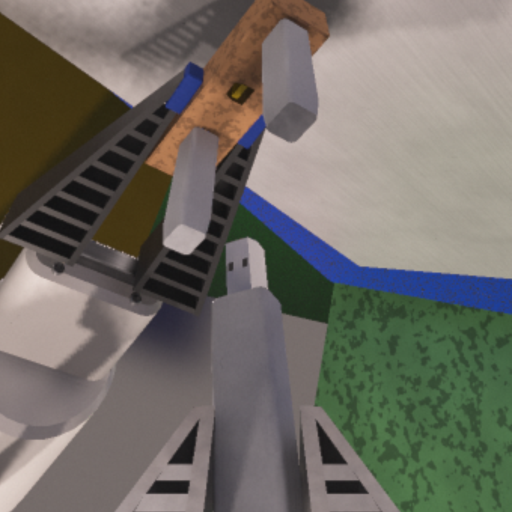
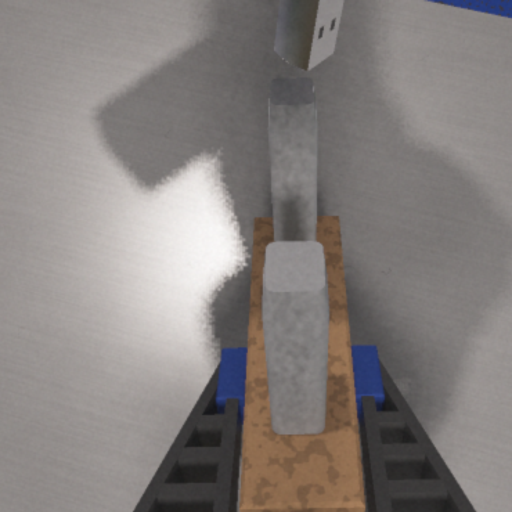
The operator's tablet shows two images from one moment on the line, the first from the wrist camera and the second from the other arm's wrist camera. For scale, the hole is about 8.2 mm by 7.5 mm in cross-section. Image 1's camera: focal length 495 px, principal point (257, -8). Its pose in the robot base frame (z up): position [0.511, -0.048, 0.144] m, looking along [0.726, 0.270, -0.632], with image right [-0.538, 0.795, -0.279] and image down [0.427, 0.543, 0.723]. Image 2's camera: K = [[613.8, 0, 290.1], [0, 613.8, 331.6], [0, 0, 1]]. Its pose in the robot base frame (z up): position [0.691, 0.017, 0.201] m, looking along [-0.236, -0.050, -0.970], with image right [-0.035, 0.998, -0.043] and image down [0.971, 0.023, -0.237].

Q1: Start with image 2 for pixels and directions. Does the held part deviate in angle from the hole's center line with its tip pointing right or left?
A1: Left
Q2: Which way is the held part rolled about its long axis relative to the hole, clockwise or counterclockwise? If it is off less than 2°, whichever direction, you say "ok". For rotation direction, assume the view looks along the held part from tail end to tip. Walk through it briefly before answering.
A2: Across its tip, its midline runs from (283, 45) to (320, 63)
Matched to the hole, that would run from (279, 51) to (323, 57)
So it's rolled about 34° clockwise
Answer: Clockwise
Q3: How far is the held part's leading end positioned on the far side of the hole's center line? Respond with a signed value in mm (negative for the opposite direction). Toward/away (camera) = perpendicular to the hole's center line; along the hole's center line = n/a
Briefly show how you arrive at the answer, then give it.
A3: Image 2: tip at (301, 54), hole at (296, 311)
Image 1: tip at (242, 246), hole at (239, 93)
Let g be the gap along the axis, d the offset away from image 2's camera, and s the offset to the right in image 2
s ≈ 1.8 mm
In image 2 it looks 41.7 mm out along the axis: 0.68 g + 0.74 d - 0.01 s = 41.7
In image 1 it looks 35.5 mm out along the axis: 0.62 g - 0.67 d + 0.4 s = 35.5
Solving: g = 58.7 mm, d = 2.4 mm
Answer: +2.4
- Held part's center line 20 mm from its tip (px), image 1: (248, 344)
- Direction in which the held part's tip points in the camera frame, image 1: [-0.09, -0.57, 0.82]
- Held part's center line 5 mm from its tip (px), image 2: (306, 23)
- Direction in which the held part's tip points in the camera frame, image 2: [-0.13, 0.60, 0.79]
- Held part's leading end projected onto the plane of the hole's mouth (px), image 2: (304, 302)
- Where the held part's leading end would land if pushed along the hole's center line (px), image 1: (248, 90)
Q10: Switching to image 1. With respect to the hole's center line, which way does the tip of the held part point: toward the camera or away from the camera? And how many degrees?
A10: 8° toward
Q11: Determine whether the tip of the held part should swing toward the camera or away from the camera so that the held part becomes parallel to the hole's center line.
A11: Away
